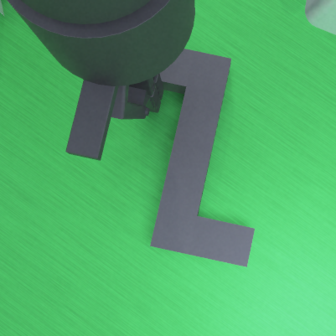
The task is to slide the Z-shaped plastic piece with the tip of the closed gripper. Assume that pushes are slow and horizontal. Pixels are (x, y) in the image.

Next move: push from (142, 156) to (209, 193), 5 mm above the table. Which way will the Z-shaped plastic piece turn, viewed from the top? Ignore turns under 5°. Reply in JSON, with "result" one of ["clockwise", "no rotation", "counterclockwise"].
{"result": "counterclockwise"}
